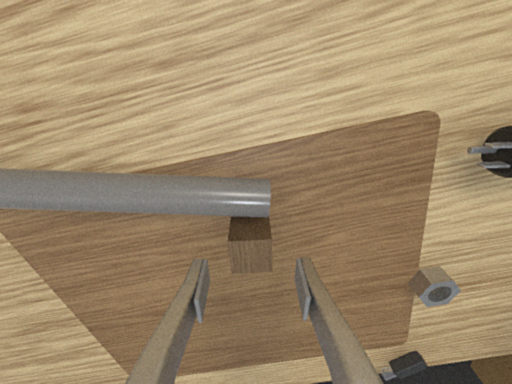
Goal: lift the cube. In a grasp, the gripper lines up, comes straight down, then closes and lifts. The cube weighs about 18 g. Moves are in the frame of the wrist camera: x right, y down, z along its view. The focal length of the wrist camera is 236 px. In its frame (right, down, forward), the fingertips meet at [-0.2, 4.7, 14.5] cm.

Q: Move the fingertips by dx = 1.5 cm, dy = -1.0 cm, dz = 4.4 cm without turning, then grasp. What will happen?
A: A finger hits the cube on the way in.
